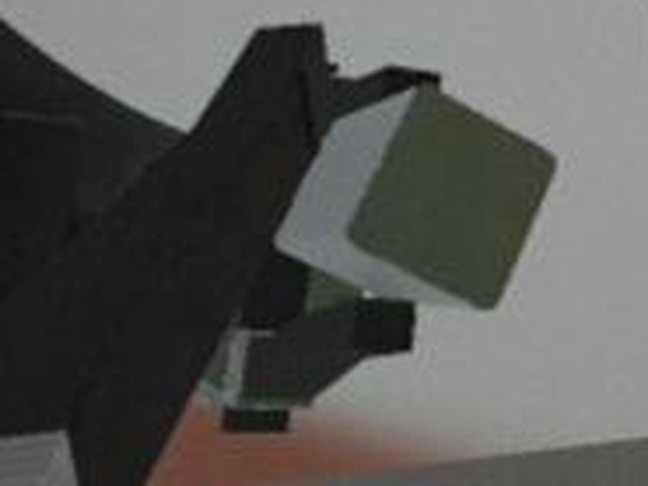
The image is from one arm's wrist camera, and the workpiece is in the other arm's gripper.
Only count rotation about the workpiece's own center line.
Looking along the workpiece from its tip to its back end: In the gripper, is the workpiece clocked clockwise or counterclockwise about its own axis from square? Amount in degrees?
20° clockwise
